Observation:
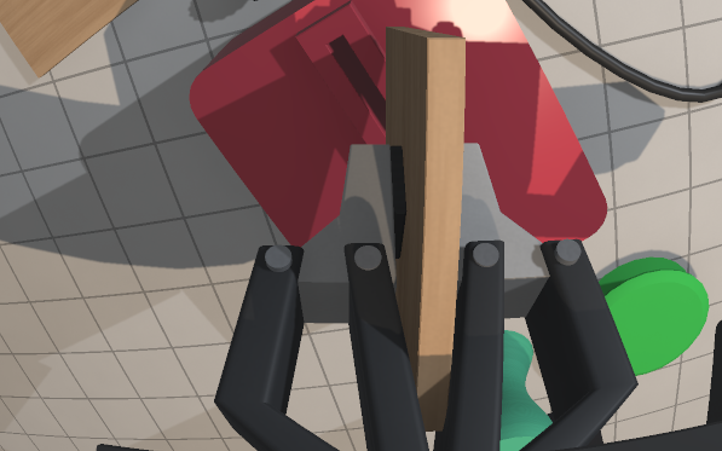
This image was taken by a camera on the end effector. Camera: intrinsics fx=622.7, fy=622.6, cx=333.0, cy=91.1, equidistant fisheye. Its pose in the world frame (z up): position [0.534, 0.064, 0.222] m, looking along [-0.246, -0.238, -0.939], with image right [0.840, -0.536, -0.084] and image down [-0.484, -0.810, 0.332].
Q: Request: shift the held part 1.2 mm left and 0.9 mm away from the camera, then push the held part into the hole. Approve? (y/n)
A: No. Swing the held part's back end 4° left and 12° away from the camera, pivoting on its leading end. Twist it 32° counterclockwise, as seen from its back end. Then make that move, and guide it straight in.
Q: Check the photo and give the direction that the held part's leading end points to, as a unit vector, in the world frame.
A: [-0.17, -0.15, -0.97]
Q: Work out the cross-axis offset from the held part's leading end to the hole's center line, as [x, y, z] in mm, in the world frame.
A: [-1.5, -0.1, 0.0]
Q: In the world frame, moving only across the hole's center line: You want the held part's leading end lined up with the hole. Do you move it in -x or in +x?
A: -x
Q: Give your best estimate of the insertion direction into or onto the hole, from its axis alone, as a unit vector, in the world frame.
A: [0.00, 0.00, -1.00]
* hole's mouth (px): (390, 126)
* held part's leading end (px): (394, 135)
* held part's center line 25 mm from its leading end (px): (401, 154)
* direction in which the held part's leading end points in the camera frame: [0.02, -0.12, 0.99]
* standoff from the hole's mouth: 8.9 mm
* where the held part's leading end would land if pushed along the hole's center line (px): (394, 124)
